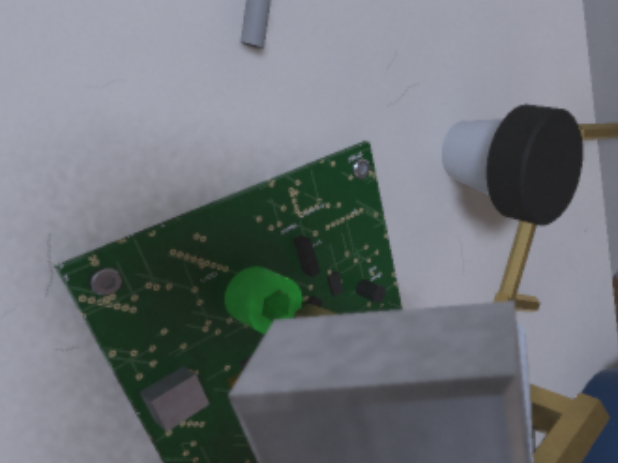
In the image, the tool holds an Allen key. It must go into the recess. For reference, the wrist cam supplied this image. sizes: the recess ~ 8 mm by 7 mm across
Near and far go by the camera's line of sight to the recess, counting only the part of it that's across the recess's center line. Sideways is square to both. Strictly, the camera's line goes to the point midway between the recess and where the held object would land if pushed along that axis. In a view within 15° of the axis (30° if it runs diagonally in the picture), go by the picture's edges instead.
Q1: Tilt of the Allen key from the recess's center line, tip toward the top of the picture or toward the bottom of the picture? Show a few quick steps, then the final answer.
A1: Tip at (304, 318)
50 mm back along its center line: (488, 389)
If it were straight, that would be at (481, 405)
The difference has a component of 17.4 px toward the top of the picture
At about 5.83 px/mm, that's 17.4 / 5.83 = 3.0 mm
Its tail end leans asin(3.0 / 50) = 3° that way, so its tip points toward the bottom of the picture
=> Down

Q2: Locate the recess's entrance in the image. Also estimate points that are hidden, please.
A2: (276, 306)

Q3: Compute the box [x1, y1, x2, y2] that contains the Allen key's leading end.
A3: [293, 305, 315, 331]

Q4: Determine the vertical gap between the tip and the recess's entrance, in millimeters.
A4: 10.0

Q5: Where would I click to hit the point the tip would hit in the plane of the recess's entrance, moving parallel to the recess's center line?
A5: (277, 305)
